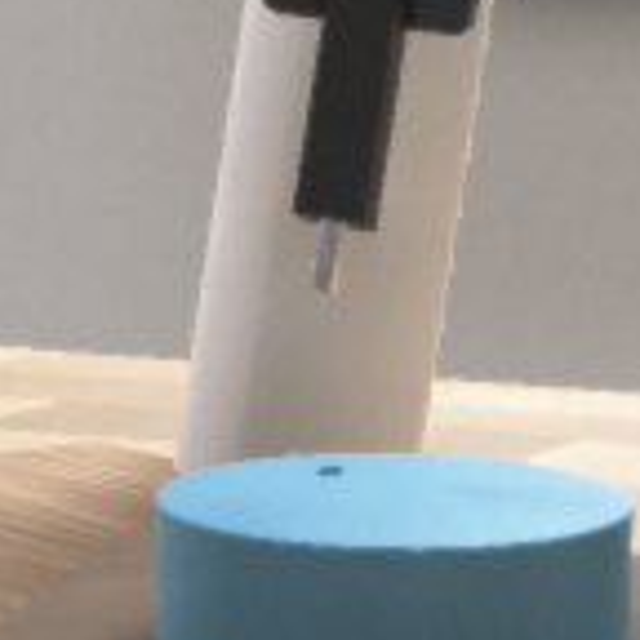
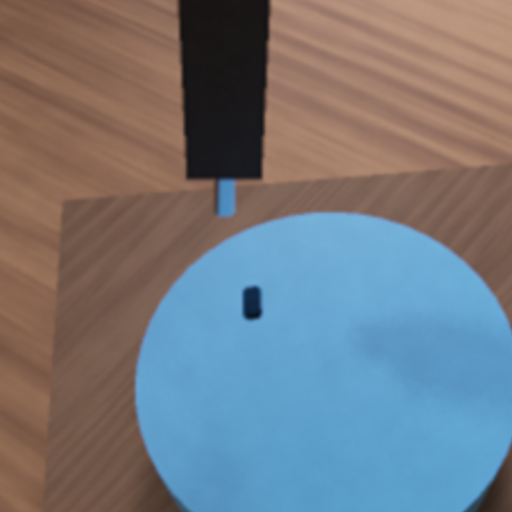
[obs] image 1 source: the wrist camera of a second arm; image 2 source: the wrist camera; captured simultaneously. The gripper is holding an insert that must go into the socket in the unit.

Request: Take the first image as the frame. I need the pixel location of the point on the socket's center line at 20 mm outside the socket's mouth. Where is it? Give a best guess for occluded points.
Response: (332,306)
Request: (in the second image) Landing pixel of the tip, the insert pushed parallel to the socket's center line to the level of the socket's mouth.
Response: (241,288)
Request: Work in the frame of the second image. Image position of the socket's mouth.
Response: (252,302)
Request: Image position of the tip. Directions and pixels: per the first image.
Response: (323,291)
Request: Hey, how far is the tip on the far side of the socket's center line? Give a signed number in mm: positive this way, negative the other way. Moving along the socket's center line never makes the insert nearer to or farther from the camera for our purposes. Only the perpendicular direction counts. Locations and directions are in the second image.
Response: 2.8
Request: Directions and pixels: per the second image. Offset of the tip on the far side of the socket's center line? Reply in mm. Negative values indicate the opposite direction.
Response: 2.8
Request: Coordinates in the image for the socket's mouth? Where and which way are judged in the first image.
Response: (330,471)
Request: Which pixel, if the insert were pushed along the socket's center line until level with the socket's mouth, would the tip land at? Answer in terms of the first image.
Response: (321,466)
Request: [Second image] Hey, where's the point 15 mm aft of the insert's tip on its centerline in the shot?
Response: (224,103)
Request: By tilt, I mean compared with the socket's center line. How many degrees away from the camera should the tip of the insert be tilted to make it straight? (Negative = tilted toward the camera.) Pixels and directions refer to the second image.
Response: 9°
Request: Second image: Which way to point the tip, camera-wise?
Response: Away from the camera.
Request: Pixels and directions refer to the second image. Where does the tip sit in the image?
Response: (224,201)
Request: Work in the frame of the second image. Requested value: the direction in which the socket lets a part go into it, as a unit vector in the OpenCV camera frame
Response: [0.12, 0.37, 0.92]
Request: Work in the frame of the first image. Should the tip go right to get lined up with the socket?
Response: Yes
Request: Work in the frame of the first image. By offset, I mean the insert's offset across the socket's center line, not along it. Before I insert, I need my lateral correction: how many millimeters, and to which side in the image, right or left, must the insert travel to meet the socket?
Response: 1.0 mm, right
